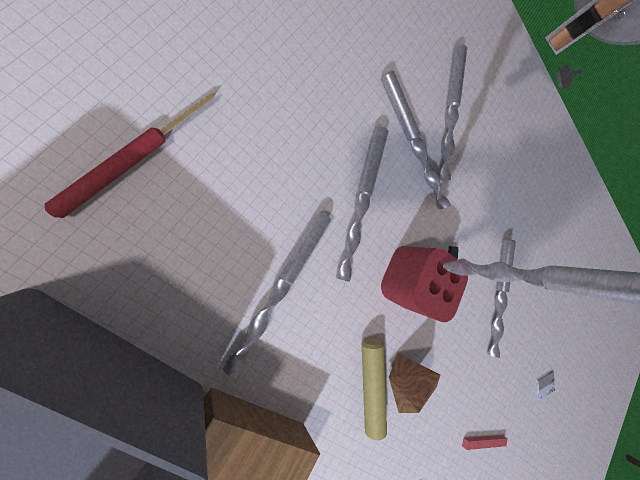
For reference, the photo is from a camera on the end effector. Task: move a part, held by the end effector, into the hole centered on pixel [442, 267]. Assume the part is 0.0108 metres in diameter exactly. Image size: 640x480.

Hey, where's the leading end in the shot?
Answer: (449, 265)

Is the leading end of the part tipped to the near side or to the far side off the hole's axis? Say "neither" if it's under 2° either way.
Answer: far side

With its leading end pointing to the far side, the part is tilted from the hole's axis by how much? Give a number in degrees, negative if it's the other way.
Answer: 12

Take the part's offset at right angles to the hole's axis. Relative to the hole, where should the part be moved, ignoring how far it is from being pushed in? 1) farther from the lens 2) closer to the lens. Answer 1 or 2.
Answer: 1

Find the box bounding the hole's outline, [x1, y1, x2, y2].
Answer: [437, 259, 448, 275]

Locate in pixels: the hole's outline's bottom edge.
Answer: (441, 275)

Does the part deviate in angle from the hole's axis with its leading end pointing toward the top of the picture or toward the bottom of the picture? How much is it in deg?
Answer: 0°

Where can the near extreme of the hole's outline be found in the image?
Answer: (437, 266)

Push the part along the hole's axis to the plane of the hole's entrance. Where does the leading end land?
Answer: (437, 263)

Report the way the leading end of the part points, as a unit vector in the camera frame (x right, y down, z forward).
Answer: [-0.22, 0.01, 0.98]

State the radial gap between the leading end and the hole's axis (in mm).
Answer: 6.1 mm

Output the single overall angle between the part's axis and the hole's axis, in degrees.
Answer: 12°
